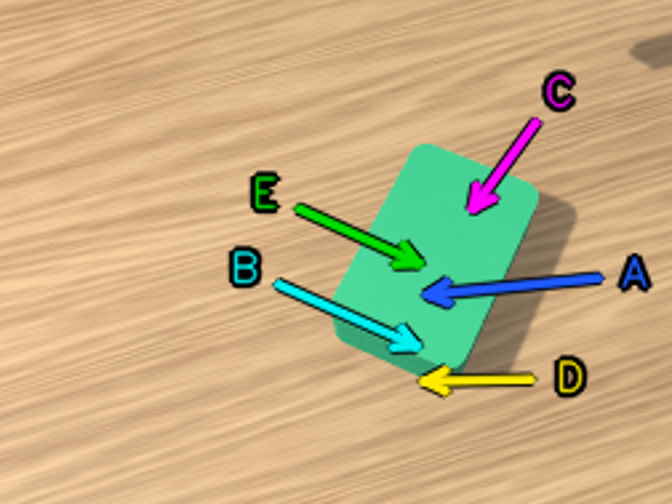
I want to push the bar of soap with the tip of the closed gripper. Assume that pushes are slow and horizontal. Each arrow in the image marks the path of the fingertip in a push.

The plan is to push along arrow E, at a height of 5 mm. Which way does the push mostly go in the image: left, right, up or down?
right

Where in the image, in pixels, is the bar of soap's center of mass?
(435, 262)

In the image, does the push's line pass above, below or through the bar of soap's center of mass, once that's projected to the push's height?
Through it

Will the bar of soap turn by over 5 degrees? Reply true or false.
false
